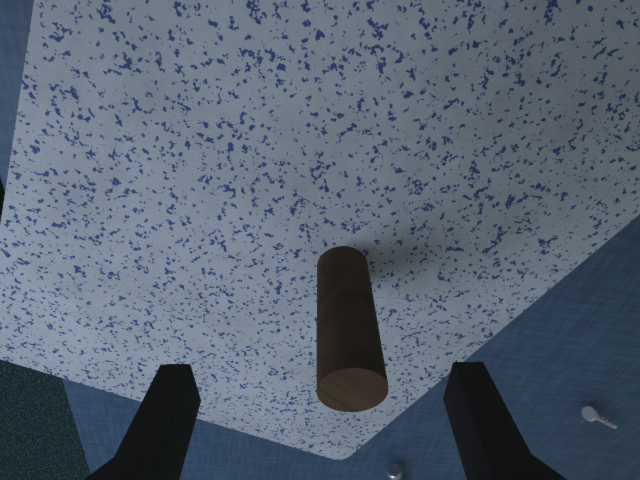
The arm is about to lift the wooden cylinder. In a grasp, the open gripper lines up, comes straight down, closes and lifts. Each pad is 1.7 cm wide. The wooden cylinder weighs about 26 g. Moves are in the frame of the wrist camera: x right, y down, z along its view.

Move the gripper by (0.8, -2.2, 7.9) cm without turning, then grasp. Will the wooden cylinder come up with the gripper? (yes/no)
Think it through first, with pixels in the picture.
Open fingertips: (265, 278) and (411, 277)
Their height above the table: 2.0 cm
Way in: clear.
The fingers overlap it by 5.6 cm from their tips.
Width at the pads: 2.9 cm
Once gripped, the pads press on it about 10° from head-on.
Weight: about 26 g
Center of mass: (346, 318), 0.8 cm horizontally from the middle of where it's gripped
The pads can hold that.
Answer: yes
